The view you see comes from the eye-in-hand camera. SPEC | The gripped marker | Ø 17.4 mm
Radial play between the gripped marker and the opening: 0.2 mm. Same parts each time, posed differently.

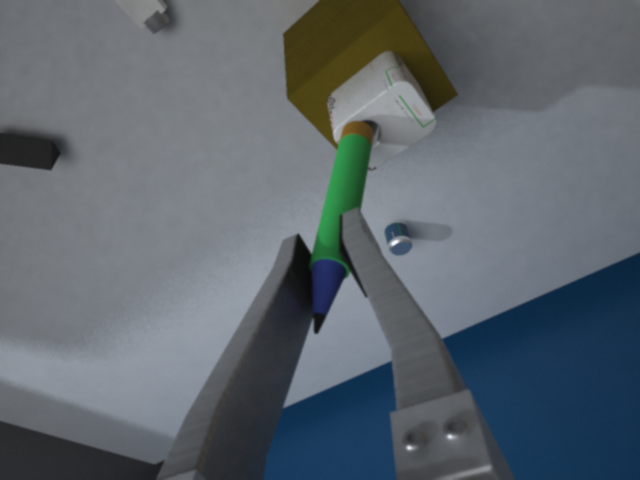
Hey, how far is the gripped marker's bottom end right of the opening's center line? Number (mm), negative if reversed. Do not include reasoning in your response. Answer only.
-3.7
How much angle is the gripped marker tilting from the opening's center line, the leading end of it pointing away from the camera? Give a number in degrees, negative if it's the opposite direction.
-3
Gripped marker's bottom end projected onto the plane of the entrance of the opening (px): (356, 127)
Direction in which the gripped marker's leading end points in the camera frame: [0.18, -0.78, 0.60]

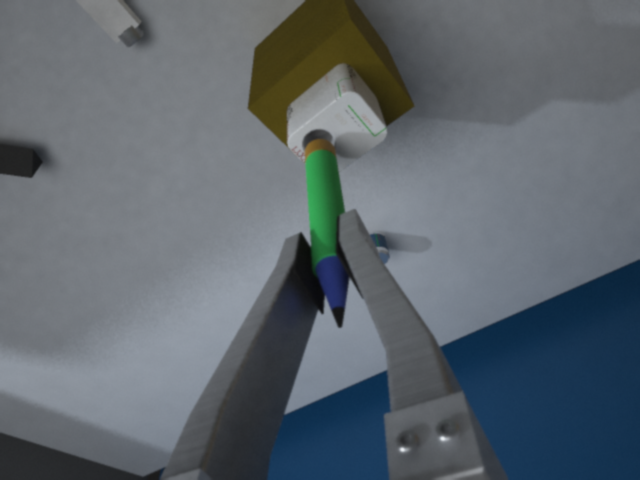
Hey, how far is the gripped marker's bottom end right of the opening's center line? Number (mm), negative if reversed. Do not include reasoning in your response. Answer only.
0.0
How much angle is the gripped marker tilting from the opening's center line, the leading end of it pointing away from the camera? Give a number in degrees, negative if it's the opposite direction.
0
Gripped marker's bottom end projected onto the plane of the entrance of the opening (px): (319, 144)
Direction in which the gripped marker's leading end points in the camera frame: [-0.06, -0.68, 0.73]

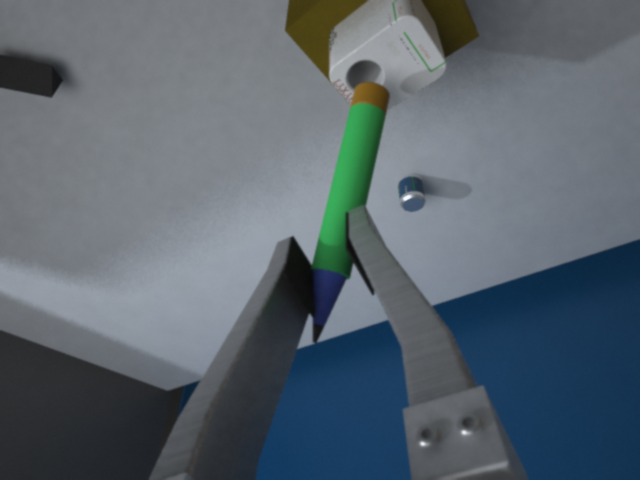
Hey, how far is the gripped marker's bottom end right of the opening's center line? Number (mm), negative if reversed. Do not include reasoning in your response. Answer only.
+2.9
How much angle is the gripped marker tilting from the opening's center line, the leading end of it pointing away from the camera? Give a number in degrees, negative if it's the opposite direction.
-22
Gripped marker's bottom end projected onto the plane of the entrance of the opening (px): (371, 75)
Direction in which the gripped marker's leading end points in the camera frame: [0.23, -0.94, 0.24]

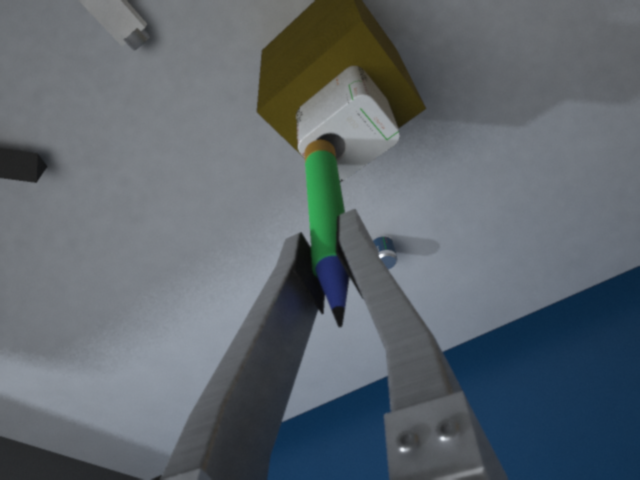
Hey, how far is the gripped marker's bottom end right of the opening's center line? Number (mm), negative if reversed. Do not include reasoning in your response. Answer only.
-6.2
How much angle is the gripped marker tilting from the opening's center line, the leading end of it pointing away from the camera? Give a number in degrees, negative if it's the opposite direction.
0
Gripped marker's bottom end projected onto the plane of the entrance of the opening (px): (319, 150)
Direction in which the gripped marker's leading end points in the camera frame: [-0.06, -0.68, 0.73]

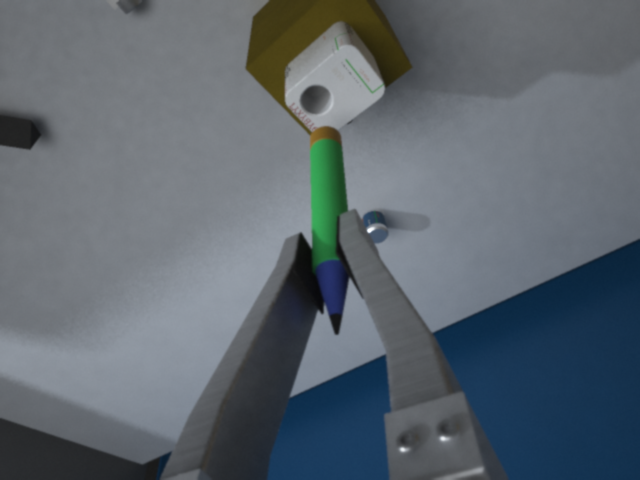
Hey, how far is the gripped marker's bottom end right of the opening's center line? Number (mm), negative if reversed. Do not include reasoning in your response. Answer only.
+2.2
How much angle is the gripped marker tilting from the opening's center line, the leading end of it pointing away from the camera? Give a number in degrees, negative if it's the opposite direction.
-6
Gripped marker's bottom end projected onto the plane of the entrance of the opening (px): (322, 115)
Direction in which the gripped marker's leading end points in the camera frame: [-0.03, -0.76, 0.65]
